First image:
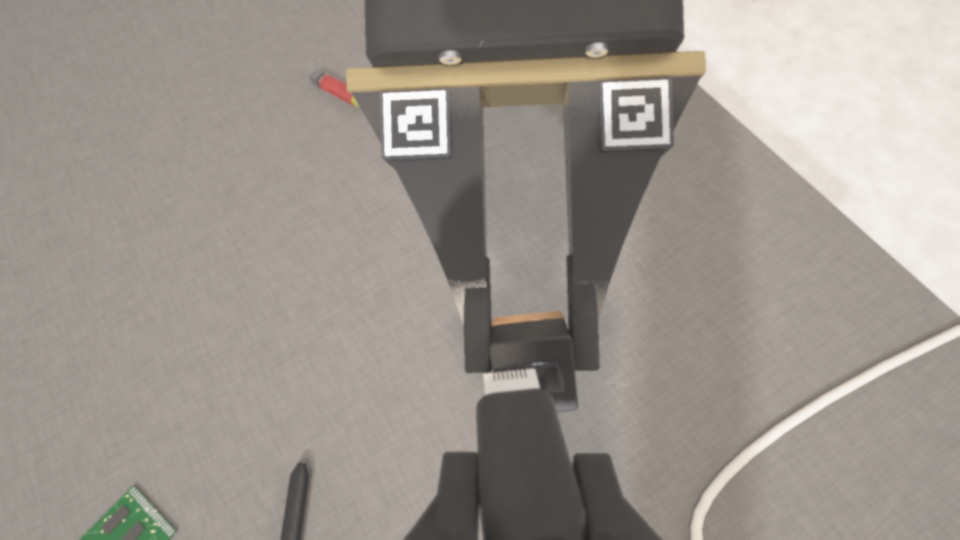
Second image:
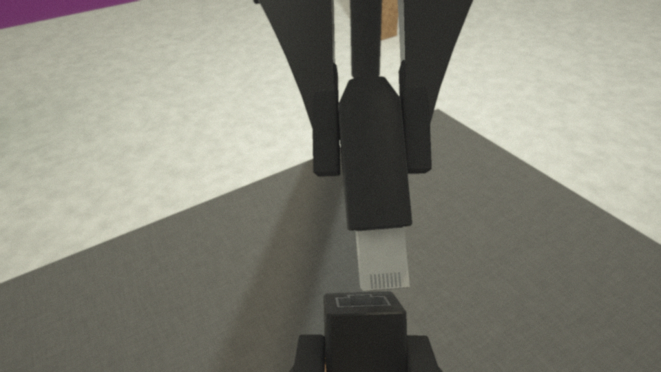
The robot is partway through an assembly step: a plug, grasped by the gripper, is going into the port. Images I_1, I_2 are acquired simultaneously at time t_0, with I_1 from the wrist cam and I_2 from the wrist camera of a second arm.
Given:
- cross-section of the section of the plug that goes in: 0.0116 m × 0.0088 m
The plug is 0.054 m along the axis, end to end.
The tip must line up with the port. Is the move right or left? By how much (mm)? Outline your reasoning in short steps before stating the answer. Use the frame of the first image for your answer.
Tip at (510, 383), port at (534, 377)
Gap along the axis ≈ 3.4 mm
Pushed straight in, it lands at (510, 378)
Its miss has a component of 24.3 px left
Scale that way ≈ 4.31 px/mm
Offset = 24.3 / 4.31 = 5.6 mm
Final answer: 5.6 mm right
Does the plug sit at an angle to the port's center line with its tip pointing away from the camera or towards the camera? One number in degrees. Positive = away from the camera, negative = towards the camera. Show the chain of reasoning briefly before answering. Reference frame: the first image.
If it were straight, the plug would be seen about 21° from end-on
It's seen about 29° from end-on
Its back end leans 29 - 21 = 8° away from the camera, so its tip points towards the camera
Final answer: -8
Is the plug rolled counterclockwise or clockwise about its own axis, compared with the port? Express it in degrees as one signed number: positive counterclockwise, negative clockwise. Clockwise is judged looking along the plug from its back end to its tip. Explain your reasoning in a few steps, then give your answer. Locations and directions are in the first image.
Across its tip, its midline runs from (484, 386) to (535, 381)
Matched to the port, that would run from (485, 387) to (535, 380)
So it's rolled about 1° clockwise
Final answer: -1
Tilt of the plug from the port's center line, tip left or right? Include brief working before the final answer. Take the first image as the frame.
Tip at (510, 383)
30 mm back along its center line: (523, 464)
If it were straight, that would be at (512, 446)
The difference has a component of 9.3 px right
At about 5.55 px/mm, that's 9.3 / 5.55 = 1.7 mm
Its back end leans asin(1.7 / 30) = 3° that way, so its tip points left
Final answer: Left
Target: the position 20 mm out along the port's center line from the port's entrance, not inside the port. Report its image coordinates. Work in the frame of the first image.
(539, 414)
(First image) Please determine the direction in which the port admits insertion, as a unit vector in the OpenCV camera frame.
[0.04, -0.19, 0.98]
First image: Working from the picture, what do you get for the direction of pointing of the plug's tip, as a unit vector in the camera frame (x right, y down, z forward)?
[-0.03, -0.31, 0.95]
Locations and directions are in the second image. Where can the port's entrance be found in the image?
(362, 301)
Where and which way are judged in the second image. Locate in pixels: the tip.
(384, 288)
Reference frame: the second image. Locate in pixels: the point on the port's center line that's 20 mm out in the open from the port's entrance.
(360, 222)
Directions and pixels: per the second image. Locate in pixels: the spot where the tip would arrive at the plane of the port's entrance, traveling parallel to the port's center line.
(384, 301)
